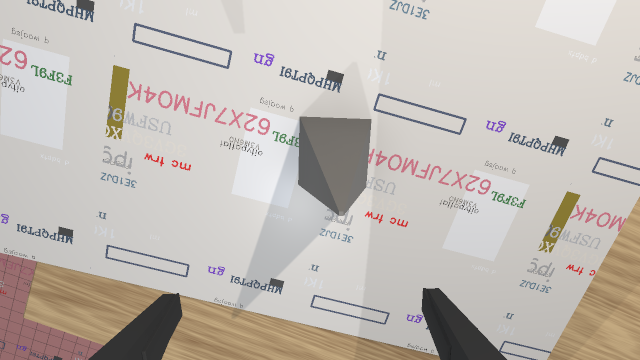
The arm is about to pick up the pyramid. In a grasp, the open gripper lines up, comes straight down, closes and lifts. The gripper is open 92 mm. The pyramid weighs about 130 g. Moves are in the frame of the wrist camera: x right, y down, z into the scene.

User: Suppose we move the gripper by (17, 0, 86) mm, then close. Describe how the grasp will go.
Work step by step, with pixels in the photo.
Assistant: Open fingertips: (260, 258) and (413, 255)
Their height above the table: 101 mm
Way in: clear.
Between the pads: nothing. They close 26 mm to the side of it.
Answer: The fingers miss it, and close on air.

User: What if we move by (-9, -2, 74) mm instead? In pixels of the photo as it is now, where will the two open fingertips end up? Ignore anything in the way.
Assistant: (210, 260) and (372, 256)

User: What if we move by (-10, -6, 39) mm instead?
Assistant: (187, 266) and (379, 262)

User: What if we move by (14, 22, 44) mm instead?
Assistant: (240, 321) and (428, 317)

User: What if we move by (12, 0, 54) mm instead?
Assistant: (239, 271) and (417, 267)

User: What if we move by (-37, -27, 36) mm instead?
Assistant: (129, 224) and (324, 219)

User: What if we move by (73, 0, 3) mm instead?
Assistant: (371, 301) and (609, 296)

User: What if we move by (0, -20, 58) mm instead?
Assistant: (219, 232) and (393, 228)
